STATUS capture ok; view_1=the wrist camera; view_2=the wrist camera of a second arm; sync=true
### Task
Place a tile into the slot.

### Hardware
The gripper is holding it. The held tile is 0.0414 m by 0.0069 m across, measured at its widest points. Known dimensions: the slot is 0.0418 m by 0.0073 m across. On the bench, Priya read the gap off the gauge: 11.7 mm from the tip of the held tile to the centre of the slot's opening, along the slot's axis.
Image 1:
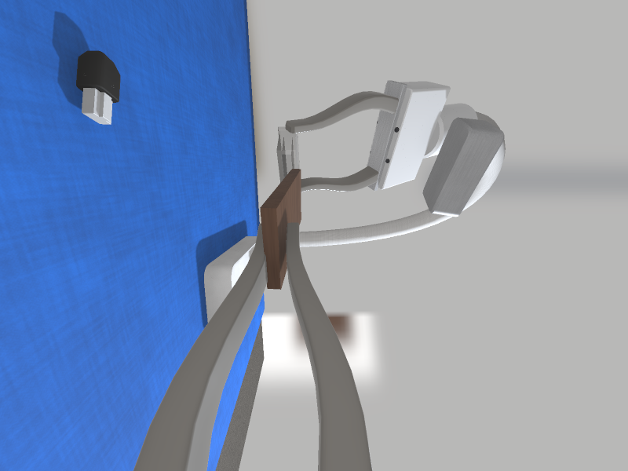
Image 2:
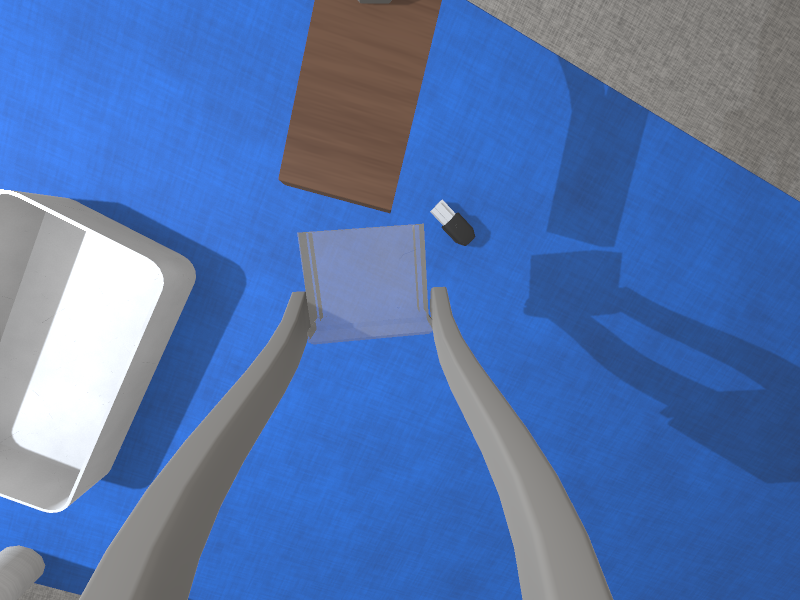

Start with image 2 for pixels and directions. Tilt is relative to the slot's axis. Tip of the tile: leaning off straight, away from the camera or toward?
Toward
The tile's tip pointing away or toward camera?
toward
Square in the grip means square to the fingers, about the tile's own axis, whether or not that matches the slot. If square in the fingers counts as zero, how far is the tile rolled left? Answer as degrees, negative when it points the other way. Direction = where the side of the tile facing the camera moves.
1
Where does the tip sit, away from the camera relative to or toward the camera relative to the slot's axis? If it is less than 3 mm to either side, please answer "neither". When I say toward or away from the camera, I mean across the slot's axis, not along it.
Toward
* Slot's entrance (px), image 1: (288, 179)
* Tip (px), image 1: (296, 195)
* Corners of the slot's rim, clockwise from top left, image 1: (281, 154), (291, 154), (294, 200), (286, 200)
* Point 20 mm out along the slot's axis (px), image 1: (287, 193)
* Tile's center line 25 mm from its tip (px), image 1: (292, 205)
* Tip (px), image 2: (336, 197)
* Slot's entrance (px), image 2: (362, 228)
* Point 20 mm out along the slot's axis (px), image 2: (357, 175)
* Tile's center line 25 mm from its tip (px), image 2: (352, 129)
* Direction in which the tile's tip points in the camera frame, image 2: [-0.24, 0.97, 0.09]
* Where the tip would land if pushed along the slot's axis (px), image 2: (340, 229)
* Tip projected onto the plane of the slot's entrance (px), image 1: (297, 187)
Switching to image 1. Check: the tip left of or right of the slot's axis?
Right
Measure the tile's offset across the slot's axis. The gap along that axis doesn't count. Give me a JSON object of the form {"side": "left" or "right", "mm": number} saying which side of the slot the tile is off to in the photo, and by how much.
{"side": "right", "mm": 7.2}
